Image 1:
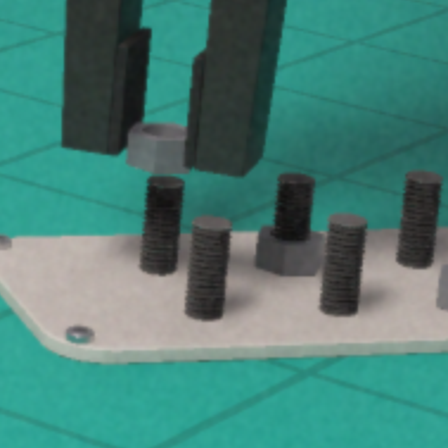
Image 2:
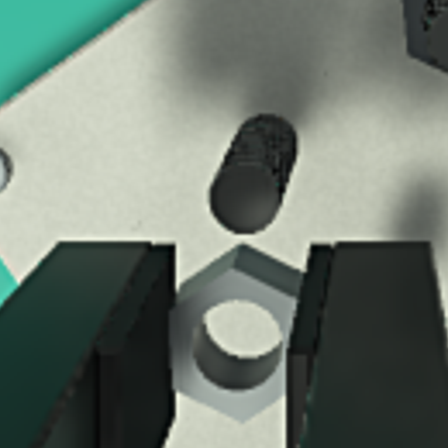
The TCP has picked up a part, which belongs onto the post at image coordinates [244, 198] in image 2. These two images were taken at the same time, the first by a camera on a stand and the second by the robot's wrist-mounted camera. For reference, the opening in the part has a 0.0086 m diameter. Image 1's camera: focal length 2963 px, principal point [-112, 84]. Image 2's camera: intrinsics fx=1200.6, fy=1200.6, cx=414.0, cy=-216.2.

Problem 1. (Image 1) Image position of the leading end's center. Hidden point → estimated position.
[161, 164]

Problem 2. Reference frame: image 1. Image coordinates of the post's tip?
[166, 180]

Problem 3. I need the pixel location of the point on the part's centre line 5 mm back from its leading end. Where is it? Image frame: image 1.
[163, 140]

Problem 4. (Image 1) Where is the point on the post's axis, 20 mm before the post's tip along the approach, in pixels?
[174, 84]

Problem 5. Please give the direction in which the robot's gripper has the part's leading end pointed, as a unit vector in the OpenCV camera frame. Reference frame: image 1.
[-0.06, 0.96, 0.27]

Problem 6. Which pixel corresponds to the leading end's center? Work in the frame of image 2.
[247, 314]

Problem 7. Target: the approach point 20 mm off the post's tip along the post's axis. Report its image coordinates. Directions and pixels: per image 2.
[212, 276]

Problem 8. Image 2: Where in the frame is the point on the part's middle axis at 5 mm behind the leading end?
[240, 337]

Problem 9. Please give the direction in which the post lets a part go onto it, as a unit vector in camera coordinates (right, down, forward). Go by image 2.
[0.00, 0.00, 1.00]

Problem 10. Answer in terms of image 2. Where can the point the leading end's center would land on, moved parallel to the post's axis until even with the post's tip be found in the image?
[255, 289]

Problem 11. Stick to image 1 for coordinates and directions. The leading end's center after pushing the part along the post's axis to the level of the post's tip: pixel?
[158, 193]

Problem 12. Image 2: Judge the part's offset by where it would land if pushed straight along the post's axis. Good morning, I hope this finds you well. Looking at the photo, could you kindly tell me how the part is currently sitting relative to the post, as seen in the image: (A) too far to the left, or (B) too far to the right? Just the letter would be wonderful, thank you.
B

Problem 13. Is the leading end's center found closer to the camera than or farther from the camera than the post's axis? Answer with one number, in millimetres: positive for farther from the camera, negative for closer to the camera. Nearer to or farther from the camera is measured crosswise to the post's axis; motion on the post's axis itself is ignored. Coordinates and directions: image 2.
+8.6

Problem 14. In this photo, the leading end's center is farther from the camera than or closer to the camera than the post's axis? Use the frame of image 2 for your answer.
Farther

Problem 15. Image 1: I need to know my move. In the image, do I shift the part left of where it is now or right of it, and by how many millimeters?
Right of it, 1.3 mm

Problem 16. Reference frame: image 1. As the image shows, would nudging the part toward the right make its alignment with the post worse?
No
